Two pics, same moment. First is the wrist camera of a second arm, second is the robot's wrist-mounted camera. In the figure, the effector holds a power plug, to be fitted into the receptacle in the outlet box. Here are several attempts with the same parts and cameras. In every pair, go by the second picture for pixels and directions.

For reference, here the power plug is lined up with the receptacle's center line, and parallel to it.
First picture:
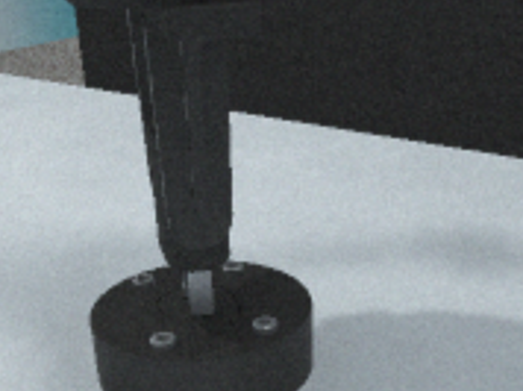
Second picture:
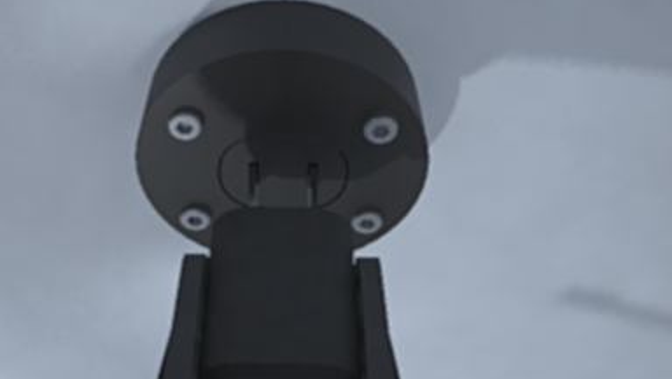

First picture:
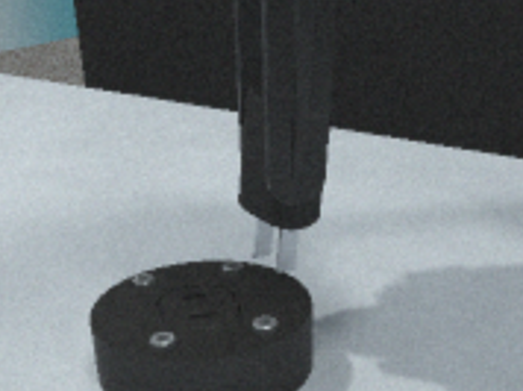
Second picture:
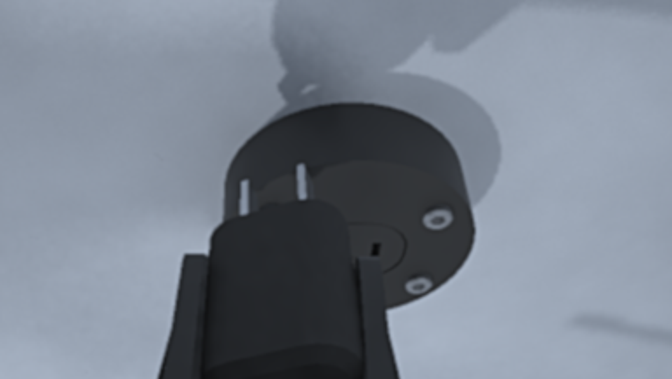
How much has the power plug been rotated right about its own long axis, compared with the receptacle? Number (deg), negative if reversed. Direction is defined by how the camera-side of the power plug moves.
-20
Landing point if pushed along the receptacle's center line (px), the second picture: (277, 178)

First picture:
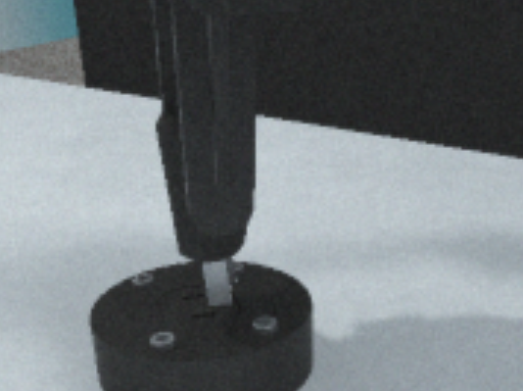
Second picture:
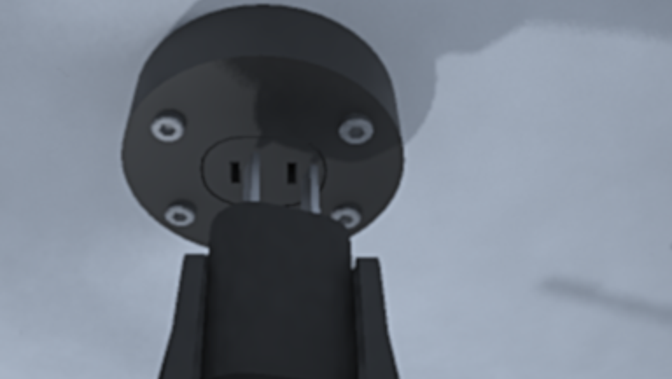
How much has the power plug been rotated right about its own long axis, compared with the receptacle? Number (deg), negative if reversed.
18
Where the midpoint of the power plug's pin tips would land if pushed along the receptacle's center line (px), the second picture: (280, 151)

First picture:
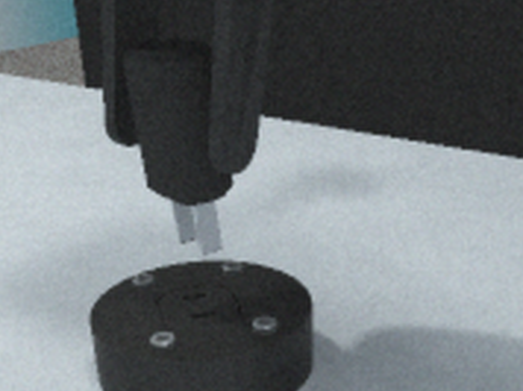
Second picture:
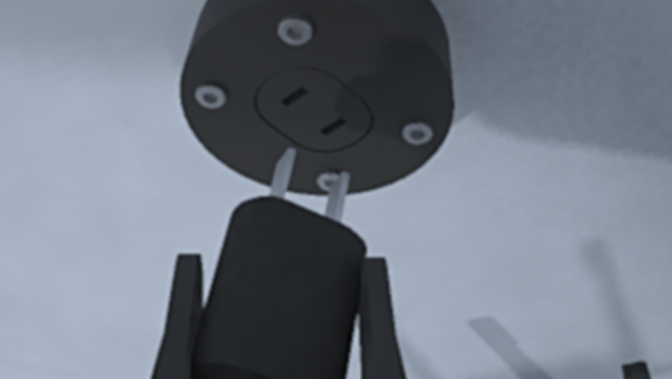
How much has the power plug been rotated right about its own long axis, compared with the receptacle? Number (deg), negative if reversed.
-19
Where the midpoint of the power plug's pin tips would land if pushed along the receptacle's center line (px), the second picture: (319, 108)
